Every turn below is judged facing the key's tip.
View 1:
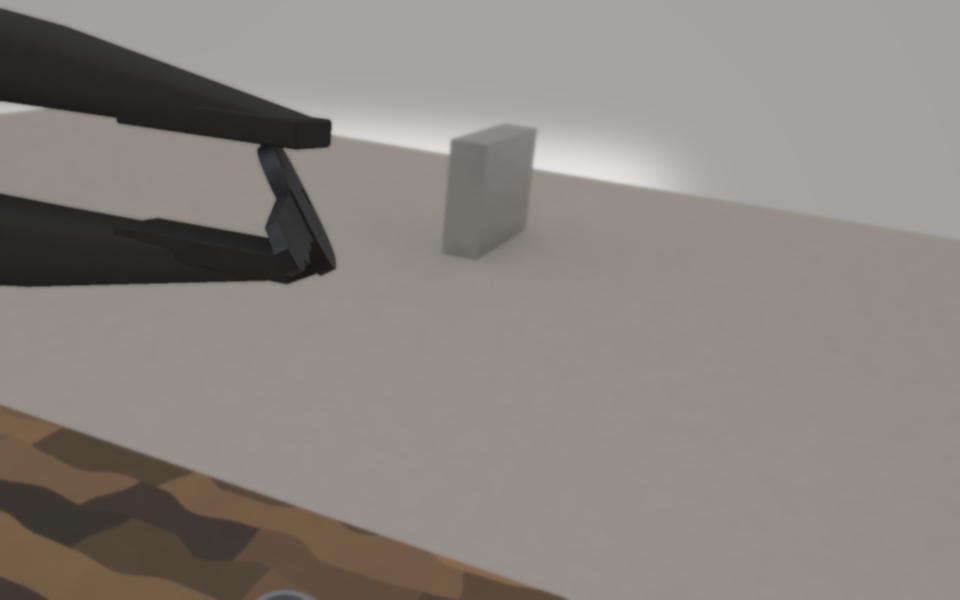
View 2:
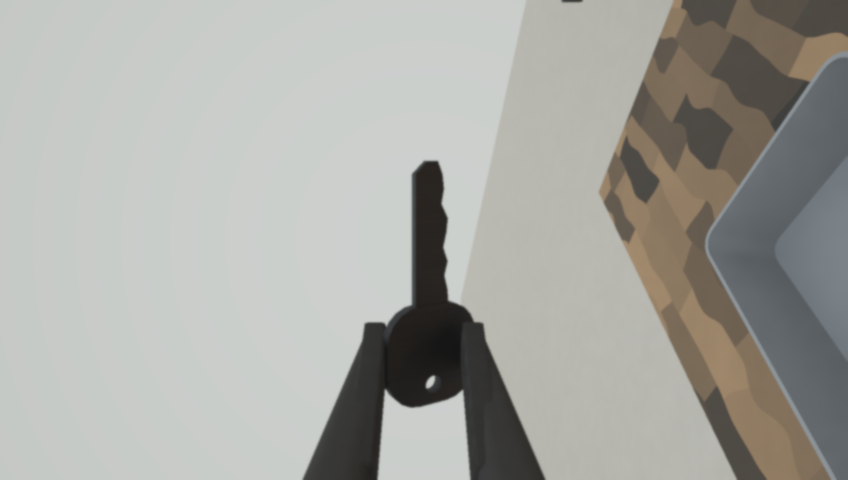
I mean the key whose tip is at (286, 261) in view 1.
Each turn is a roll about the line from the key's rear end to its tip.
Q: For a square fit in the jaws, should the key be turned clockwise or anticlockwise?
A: Clockwise
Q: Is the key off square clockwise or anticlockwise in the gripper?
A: Anticlockwise
